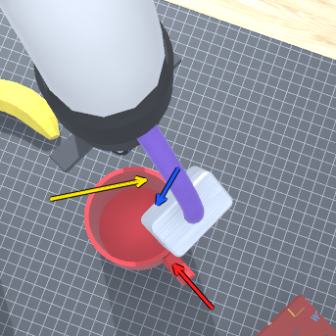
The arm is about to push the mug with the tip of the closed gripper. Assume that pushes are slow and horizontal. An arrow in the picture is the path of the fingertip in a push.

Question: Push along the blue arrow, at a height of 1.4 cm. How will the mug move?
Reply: It slides along with almost no turn.

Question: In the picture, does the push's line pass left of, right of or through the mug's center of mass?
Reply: Through it

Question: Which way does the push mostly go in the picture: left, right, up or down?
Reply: down
